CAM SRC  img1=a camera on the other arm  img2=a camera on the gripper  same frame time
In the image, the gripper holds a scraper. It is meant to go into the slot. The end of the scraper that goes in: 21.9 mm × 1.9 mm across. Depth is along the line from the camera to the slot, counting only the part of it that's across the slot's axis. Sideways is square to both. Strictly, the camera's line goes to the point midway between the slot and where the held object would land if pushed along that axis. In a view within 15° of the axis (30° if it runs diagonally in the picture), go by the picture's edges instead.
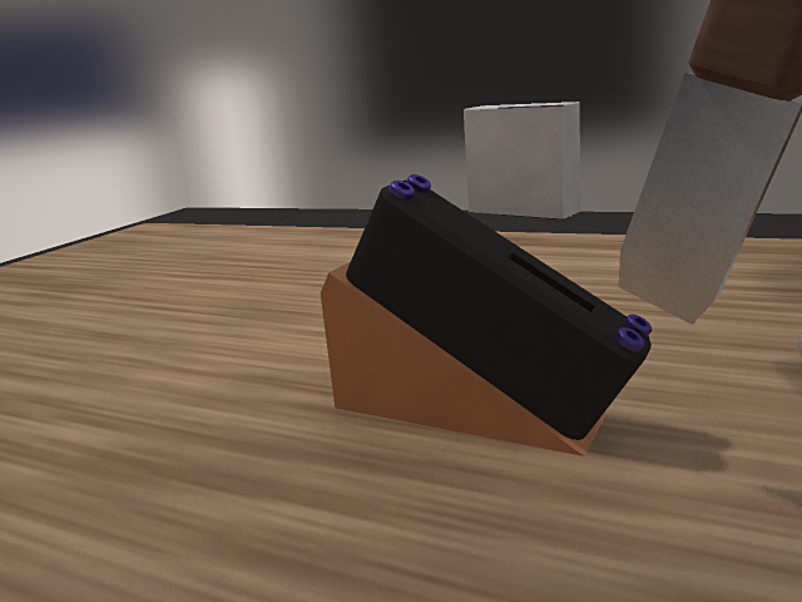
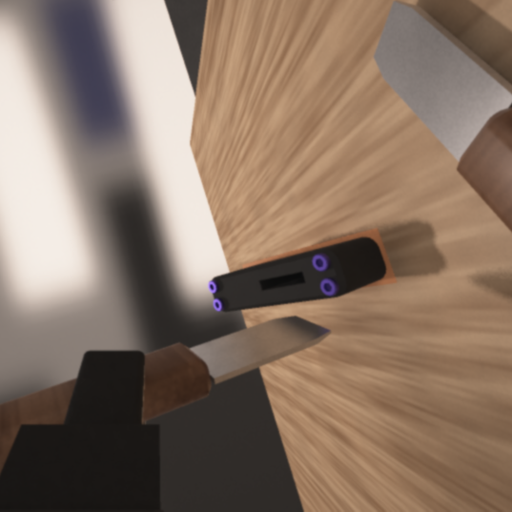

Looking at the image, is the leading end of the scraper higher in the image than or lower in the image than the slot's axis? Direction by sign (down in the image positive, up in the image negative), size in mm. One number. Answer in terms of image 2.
+18.6
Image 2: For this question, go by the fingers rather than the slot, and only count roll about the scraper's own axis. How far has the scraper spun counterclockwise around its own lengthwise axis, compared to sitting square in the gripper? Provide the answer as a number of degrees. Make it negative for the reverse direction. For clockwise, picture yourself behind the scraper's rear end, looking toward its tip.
+11
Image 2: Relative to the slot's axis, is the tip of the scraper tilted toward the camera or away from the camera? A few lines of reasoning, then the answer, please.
If it were straight, the scraper would be seen about 42° from end-on
It's seen about 55° from end-on
Its rear end leans 55 - 42 = 13° away from the camera, so its tip points toward the camera
Answer: Toward
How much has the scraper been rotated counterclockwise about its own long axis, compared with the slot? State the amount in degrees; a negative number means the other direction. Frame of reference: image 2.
-17
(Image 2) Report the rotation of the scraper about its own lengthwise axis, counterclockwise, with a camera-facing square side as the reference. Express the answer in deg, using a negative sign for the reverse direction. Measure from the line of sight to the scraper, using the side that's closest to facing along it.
-30
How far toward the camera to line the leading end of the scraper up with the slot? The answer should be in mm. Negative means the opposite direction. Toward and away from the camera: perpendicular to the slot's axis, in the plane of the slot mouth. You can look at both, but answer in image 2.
-19.6
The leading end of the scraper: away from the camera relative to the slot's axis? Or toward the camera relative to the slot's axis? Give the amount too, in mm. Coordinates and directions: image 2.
Toward, 19.6 mm
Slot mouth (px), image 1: (551, 281)
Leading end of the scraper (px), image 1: (654, 304)
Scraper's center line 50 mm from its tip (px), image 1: (753, 60)
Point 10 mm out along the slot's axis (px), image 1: (571, 248)
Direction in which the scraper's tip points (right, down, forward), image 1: [-0.18, 0.87, 0.45]
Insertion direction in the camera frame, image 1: [-0.37, 0.77, 0.52]
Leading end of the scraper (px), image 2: (312, 323)
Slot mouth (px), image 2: (280, 281)
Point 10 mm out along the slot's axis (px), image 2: (264, 287)
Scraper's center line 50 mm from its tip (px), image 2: (184, 371)
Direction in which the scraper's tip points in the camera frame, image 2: [0.92, -0.21, 0.33]
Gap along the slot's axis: 15.2 mm
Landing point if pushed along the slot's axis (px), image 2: (338, 312)
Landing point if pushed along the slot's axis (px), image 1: (616, 356)
